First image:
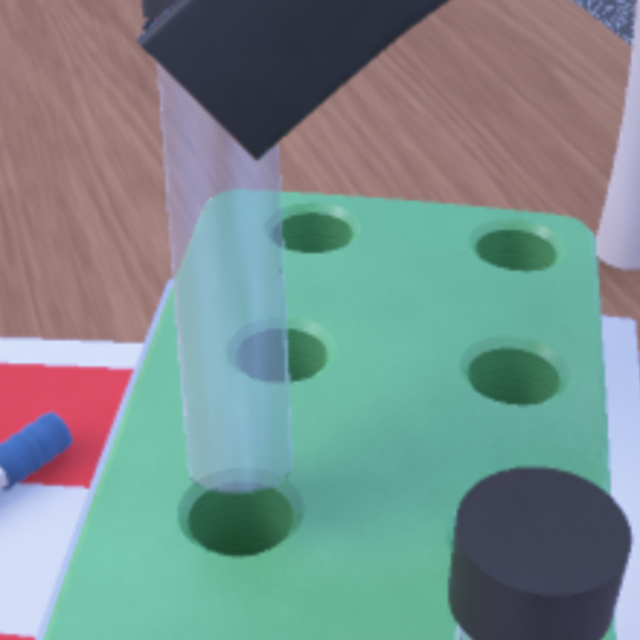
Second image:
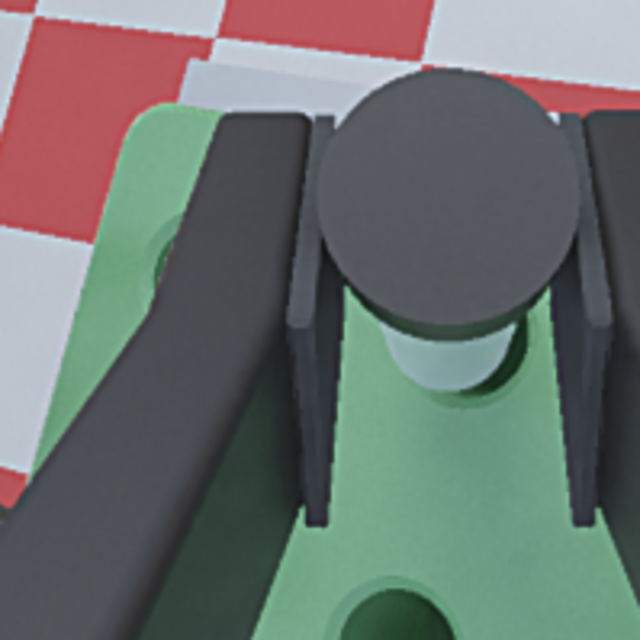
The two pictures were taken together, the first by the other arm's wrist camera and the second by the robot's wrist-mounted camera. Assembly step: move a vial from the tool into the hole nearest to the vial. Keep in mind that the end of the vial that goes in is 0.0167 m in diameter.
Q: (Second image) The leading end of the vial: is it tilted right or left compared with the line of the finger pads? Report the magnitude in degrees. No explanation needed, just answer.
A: 0 deg

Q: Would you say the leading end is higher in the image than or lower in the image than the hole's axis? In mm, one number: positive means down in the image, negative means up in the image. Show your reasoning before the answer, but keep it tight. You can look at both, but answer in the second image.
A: Leading end at (447, 329), hole at (465, 333)
Gap along the axis ≈ 8.1 mm
Pushed straight in, it lands at (466, 336)
Its miss has a component of 2.8 px down in the image
Scale that way ≈ 7.21 px/mm
Offset = 2.8 / 7.21 = 0.4 mm
=> 0.4

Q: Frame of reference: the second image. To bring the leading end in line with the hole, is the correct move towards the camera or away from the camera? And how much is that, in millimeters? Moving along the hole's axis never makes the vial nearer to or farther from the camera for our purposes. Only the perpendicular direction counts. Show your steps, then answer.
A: The second image: leading end at (447, 329), hole at (465, 333)
The first image: leading end at (240, 474), hole at (240, 510)
Let g be the gap along the axis, d the offset away from the second image's camera, and s the offset downward in the second image
s ≈ 0.4 mm
In the second image it looks 2.5 mm out along the axis: 0.33 g + 0.94 d = 2.5
In the first image it looks 5.8 mm out along the axis: 0.71 g - 0.66 d - 0.25 s = 5.8
Solving: g = 8.1 mm, d = -0.2 mm
=> away, 0.2 mm

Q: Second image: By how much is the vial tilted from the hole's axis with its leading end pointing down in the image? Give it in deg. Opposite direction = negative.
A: 7

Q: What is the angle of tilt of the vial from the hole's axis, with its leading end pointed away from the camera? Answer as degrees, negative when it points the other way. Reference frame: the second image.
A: 18
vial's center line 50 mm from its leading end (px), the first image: (222, 165)
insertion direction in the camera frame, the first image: [0.02, 0.63, 0.78]
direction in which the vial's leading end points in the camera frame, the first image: [0.04, 0.84, 0.53]
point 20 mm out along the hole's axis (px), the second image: (417, 314)
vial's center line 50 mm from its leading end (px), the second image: (447, 267)
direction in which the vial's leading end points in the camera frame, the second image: [0.02, 0.28, 0.96]
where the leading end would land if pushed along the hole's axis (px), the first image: (243, 510)

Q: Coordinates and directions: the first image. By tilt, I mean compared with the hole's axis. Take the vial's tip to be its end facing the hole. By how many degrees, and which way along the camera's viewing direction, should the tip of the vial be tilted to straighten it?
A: 19° away from the camera
